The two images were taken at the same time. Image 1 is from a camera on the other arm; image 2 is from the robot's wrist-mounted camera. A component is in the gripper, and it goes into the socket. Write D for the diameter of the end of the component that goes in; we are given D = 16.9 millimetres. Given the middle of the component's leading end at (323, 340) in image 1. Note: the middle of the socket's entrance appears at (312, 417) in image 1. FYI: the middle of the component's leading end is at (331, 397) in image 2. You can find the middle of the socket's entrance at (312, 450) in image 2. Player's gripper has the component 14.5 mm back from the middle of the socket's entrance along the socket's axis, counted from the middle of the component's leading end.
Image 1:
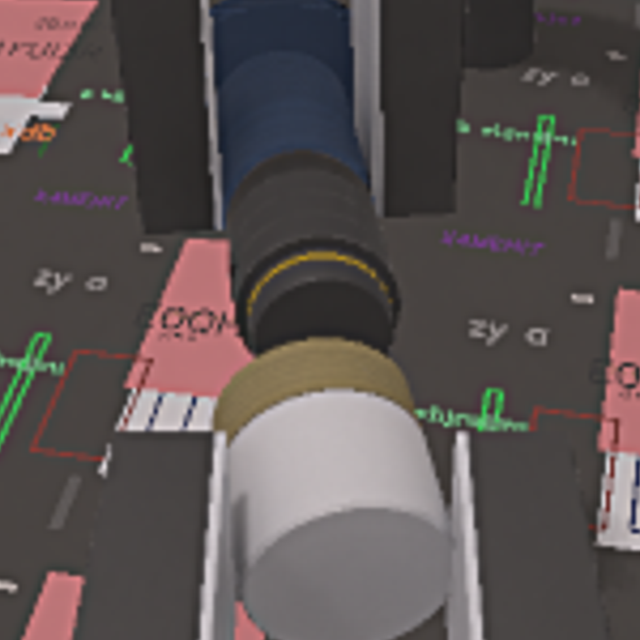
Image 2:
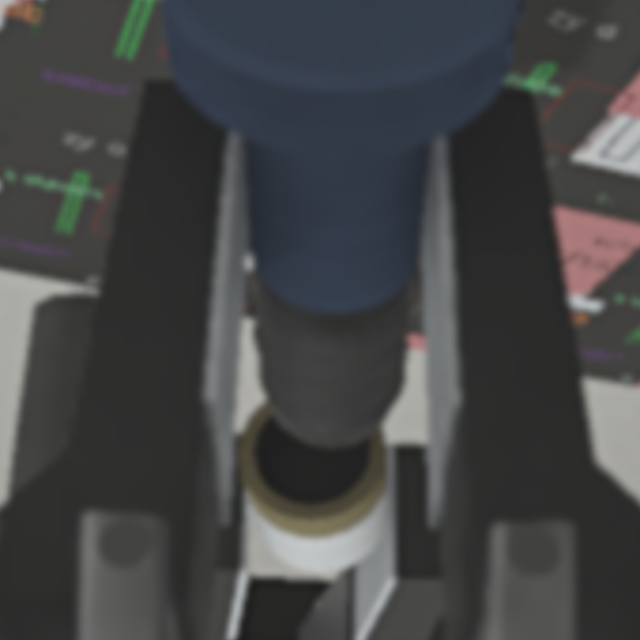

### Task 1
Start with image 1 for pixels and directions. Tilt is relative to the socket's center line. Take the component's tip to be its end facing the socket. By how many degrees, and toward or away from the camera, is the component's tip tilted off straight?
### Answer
9 degrees, toward the camera.
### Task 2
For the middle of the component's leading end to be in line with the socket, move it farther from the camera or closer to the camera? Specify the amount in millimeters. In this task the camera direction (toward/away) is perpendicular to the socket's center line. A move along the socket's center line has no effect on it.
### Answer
closer, 2.3 mm
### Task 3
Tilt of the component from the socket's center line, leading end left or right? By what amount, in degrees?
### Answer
left, 2°
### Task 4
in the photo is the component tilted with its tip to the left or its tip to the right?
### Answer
left
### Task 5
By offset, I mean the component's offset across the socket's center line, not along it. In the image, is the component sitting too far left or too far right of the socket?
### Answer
Right
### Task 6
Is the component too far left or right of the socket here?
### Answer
right
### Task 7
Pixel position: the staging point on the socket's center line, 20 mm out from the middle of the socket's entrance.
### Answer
(284, 302)
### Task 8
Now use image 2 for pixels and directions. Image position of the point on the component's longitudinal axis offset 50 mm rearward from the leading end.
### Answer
(337, 141)
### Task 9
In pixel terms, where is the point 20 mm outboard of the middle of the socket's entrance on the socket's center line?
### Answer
(301, 391)
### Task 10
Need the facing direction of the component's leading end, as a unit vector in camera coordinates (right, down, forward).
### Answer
[-0.02, 0.69, 0.72]
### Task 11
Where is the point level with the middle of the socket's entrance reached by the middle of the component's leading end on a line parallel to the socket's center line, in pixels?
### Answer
(337, 439)
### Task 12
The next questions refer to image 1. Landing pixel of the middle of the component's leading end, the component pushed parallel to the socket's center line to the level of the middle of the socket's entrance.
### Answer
(345, 424)
